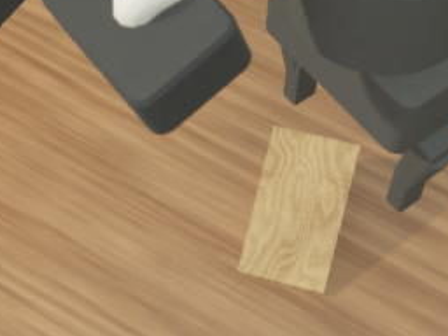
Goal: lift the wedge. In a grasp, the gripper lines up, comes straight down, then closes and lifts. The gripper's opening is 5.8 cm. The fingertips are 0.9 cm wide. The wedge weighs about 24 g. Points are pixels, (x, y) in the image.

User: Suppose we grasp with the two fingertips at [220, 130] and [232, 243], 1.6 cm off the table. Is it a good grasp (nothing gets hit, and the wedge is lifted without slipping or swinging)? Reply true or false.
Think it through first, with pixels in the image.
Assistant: Way in: clear.
Between the pads: nothing. They close 0.7 cm to the side of it.
Answer: false
